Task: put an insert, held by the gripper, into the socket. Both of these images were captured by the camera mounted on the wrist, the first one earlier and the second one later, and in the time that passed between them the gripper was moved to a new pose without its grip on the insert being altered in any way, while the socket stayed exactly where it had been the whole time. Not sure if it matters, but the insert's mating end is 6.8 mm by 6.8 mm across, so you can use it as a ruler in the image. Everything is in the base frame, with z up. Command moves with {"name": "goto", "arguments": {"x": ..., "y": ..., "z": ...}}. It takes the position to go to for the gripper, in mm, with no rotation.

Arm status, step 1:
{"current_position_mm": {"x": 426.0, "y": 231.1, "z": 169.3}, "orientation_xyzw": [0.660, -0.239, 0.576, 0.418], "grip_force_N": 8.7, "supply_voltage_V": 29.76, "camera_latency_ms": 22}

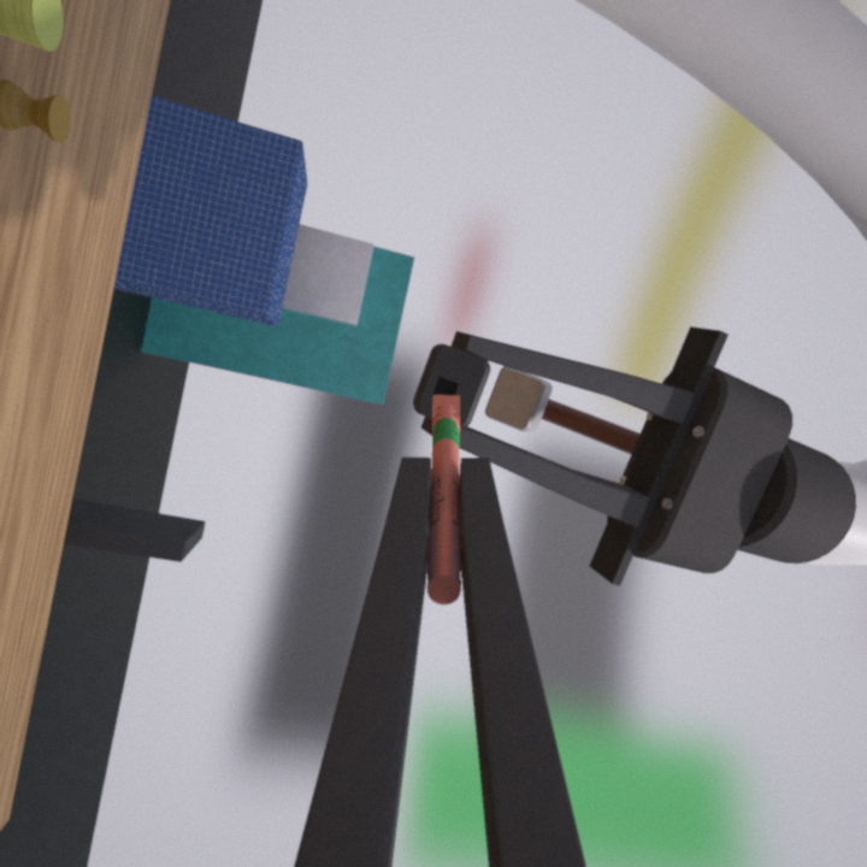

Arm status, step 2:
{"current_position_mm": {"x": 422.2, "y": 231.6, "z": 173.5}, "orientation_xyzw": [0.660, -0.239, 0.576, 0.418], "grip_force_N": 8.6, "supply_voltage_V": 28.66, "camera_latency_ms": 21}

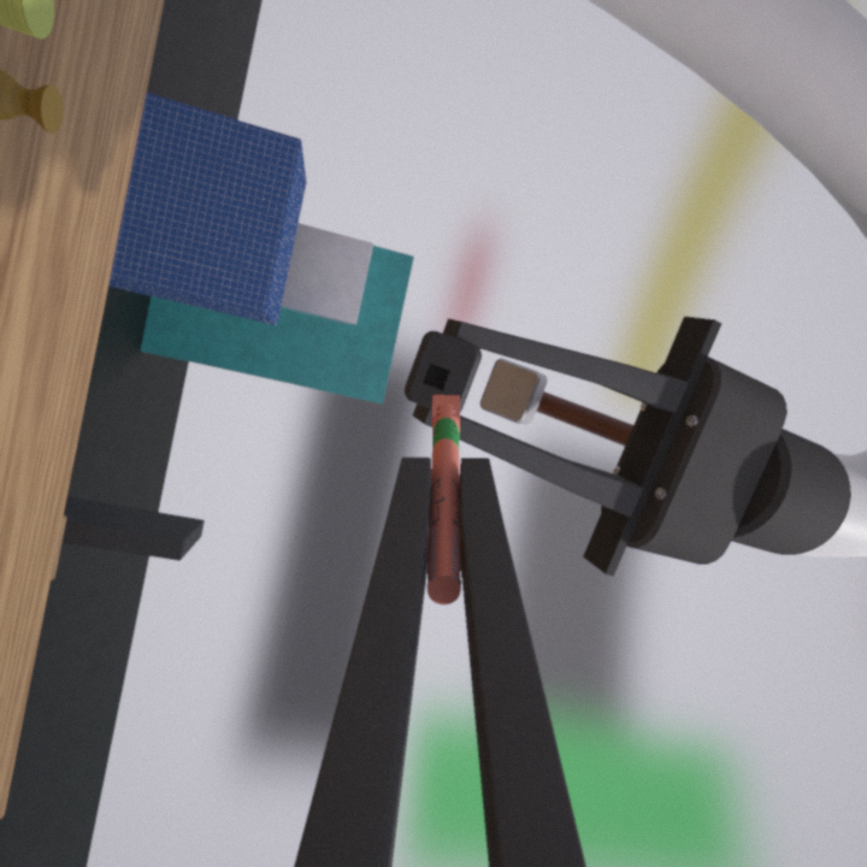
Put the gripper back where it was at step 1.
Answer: {"name": "goto", "arguments": {"x": 426.0, "y": 231.1, "z": 169.3}}
